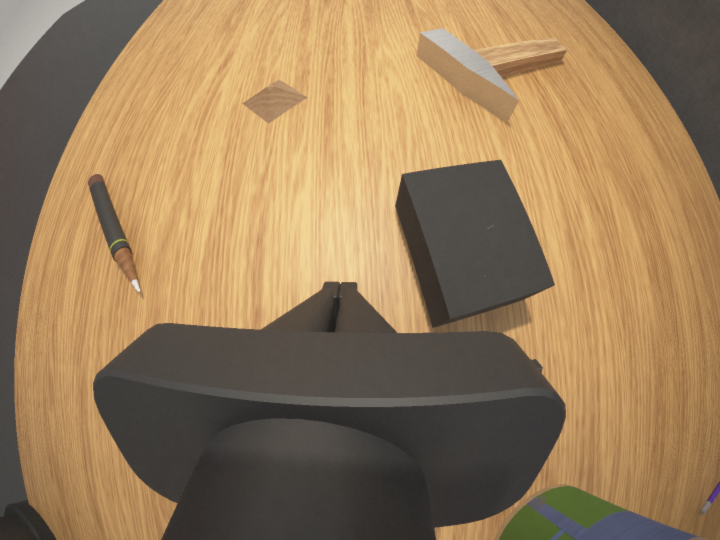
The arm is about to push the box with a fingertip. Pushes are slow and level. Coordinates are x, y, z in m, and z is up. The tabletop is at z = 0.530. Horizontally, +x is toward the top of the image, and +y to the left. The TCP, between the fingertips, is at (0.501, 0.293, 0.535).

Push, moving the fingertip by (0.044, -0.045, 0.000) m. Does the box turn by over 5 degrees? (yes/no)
yes

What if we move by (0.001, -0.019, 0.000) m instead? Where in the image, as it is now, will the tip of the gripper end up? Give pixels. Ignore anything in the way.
(375, 294)
